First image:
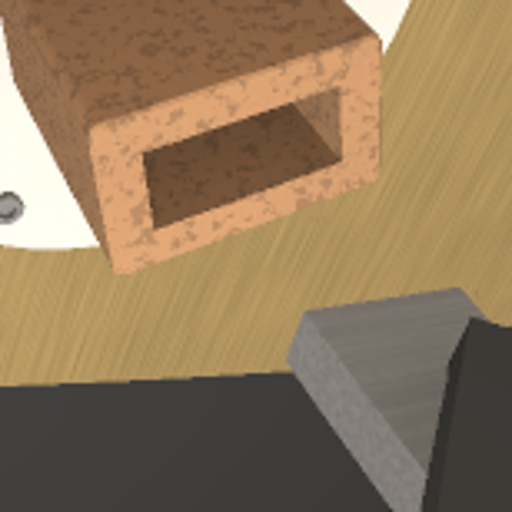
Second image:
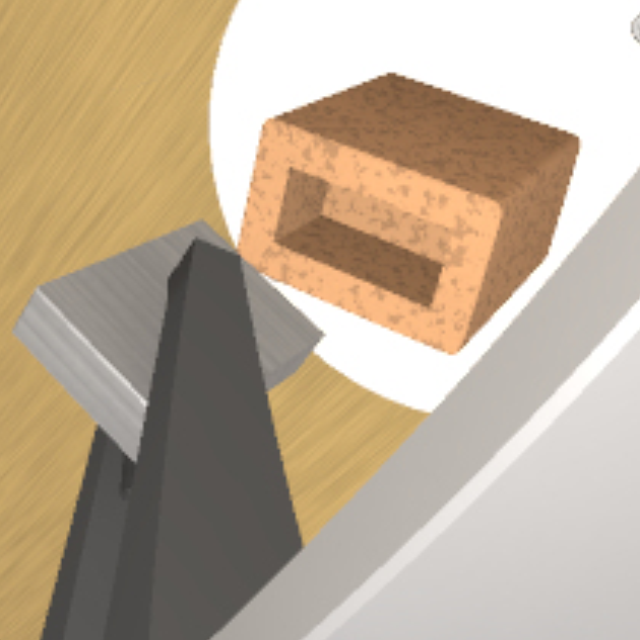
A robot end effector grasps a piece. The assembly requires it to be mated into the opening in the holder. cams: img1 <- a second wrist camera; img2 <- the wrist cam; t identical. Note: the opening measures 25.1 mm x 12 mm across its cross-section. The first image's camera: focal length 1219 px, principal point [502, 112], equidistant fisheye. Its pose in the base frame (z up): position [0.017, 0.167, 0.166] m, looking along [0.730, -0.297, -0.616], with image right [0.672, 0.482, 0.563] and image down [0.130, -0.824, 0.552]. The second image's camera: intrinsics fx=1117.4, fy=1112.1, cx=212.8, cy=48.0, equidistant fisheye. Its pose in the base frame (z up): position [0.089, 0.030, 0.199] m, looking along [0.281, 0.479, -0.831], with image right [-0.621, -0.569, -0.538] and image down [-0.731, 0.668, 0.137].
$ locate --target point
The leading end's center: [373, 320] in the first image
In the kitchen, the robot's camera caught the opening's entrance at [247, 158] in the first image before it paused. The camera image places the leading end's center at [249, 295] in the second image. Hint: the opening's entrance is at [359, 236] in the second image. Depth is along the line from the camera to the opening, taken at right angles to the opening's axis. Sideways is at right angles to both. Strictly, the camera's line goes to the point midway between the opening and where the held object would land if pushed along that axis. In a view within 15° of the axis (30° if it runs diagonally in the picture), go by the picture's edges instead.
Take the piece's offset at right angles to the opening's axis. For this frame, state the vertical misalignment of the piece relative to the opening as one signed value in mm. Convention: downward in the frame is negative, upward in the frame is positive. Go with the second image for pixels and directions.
+1 mm
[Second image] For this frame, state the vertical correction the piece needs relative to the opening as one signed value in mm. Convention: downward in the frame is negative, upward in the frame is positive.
-1 mm
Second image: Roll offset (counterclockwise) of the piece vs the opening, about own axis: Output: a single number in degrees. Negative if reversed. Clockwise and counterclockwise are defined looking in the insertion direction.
-21
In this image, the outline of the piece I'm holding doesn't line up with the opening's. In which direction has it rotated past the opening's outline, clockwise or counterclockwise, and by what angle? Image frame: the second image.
Clockwise, 21°.
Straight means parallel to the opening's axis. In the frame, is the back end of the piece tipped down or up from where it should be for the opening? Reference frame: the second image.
up
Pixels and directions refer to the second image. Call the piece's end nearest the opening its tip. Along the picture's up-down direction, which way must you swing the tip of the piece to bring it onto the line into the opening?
Upward
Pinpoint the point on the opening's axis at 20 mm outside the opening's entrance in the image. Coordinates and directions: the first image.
[328, 266]
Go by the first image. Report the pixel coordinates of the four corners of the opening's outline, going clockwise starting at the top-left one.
[141, 153], [341, 85], [341, 162], [154, 230]
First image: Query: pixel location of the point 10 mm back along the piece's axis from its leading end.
[426, 388]
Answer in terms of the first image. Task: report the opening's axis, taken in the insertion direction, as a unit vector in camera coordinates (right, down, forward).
[-0.56, -0.55, 0.62]
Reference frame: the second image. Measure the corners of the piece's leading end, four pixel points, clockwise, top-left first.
[203, 218], [326, 333], [296, 371], [177, 258]
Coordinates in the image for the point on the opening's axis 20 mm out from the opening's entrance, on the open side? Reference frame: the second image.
[288, 282]
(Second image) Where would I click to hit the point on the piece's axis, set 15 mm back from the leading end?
[175, 335]
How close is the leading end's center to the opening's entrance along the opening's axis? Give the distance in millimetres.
28 mm
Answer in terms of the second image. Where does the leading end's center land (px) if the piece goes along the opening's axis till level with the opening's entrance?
[355, 228]
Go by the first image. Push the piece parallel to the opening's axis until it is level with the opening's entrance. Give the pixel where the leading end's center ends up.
[253, 162]
